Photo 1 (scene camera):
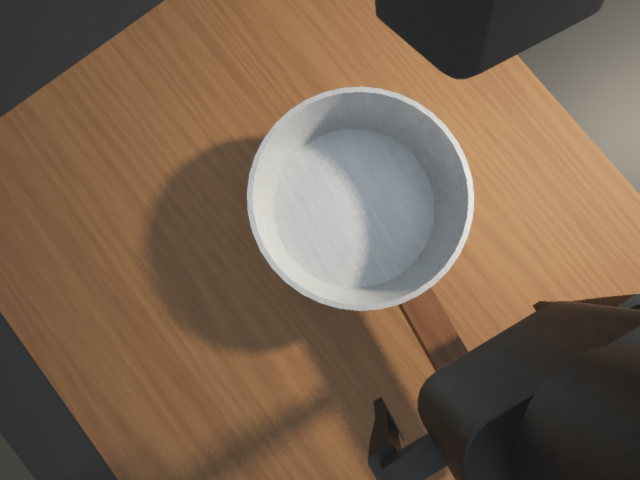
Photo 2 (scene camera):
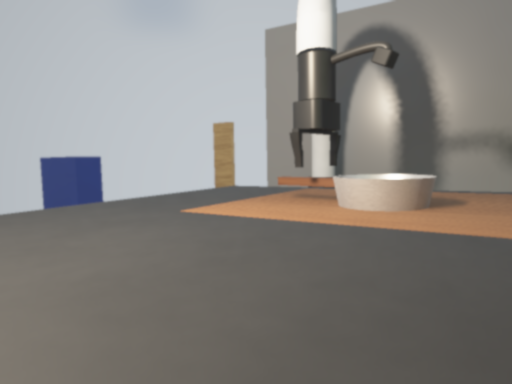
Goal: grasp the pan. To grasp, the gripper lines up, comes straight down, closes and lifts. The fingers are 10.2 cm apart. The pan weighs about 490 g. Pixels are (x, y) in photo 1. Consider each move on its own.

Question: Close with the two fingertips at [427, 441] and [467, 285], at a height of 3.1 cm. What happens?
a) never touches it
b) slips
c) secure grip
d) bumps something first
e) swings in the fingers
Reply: e

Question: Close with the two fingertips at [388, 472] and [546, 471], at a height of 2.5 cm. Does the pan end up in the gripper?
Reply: No
